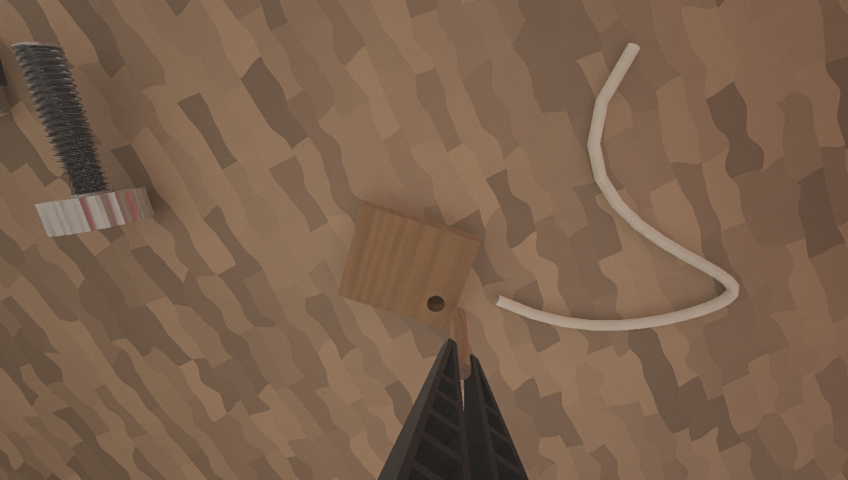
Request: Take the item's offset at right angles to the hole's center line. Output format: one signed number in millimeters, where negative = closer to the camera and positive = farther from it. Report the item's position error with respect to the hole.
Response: 4.1
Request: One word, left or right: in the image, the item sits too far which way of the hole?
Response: right
